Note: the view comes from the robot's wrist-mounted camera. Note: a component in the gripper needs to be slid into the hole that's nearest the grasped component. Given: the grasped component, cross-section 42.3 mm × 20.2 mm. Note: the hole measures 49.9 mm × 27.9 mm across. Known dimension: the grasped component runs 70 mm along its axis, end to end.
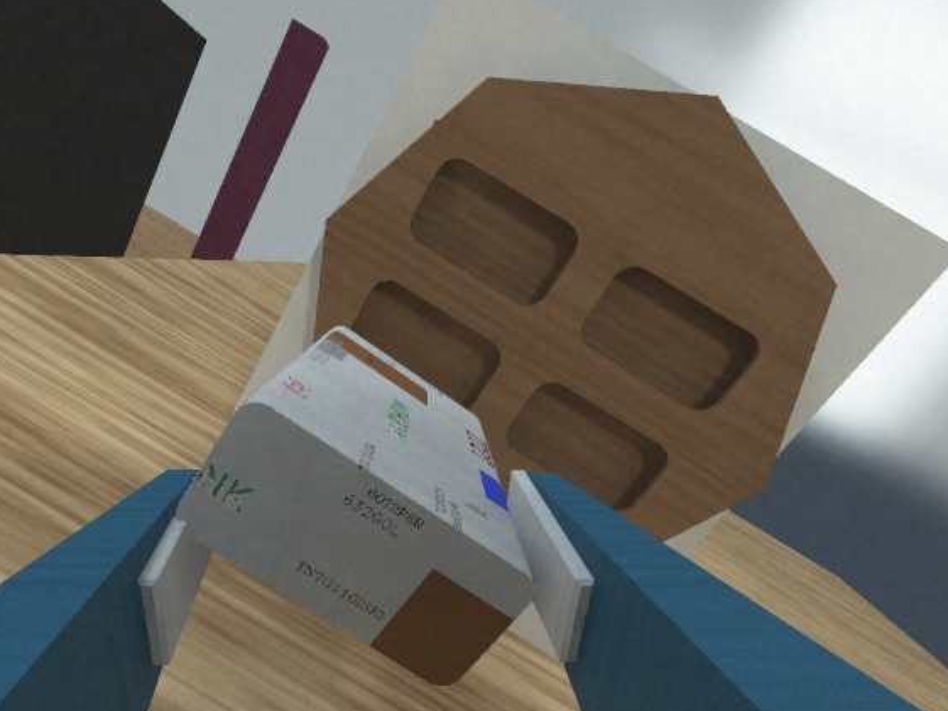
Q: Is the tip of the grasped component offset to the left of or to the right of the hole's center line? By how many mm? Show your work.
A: Tip at (388, 406), hole at (422, 347)
Gap along the axis ≈ 62.7 mm
Pushed straight in, it lands at (421, 370)
Its miss has a component of 0.4 px left
Scale that way ≈ 2.92 px/mm
Offset = 0.4 / 2.92 = 0.1 mm
Final answer: 0.1 mm left

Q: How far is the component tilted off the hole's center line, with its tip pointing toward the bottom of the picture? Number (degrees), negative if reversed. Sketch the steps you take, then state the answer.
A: Tip at (388, 406)
50 mm back along its center line: (369, 488)
If it were straight, that would be at (329, 470)
The difference has a component of 16.5 px toward the bottom of the picture
At about 6.07 px/mm, that's 16.5 / 6.07 = 2.7 mm
Its back end leans asin(2.7 / 50) = 3° that way, so its tip points toward the top of the picture
Final answer: -3

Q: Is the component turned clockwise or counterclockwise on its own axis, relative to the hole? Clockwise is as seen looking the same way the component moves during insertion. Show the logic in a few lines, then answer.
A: Across its tip, its midline runs from (313, 356) to (460, 455)
Matched to the hole, that would run from (310, 361) to (463, 450)
So it's rolled about 4° clockwise
Final answer: clockwise

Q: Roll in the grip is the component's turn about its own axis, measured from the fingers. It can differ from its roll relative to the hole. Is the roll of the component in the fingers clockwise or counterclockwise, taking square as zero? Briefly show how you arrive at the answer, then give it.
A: Across its tip, its midline runs from (313, 356) to (460, 455)
Square in the fingers, that would run from (300, 402) to (477, 410)
So it's rolled about 32° clockwise
Final answer: clockwise

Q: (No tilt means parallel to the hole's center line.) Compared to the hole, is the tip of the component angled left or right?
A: Left.

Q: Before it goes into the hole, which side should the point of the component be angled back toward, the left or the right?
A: It should be angled back toward the right.

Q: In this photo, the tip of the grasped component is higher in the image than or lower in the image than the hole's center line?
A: lower

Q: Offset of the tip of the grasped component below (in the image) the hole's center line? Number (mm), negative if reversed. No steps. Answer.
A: 7.6

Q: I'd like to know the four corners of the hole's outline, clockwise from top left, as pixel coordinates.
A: (380, 272), (509, 351), (463, 420), (341, 344)

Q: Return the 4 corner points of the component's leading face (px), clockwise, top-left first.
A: (336, 320), (485, 422), (435, 486), (291, 391)

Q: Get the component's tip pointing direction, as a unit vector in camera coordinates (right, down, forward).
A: [0.08, -0.31, 0.95]

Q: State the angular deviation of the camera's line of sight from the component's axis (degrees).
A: 15
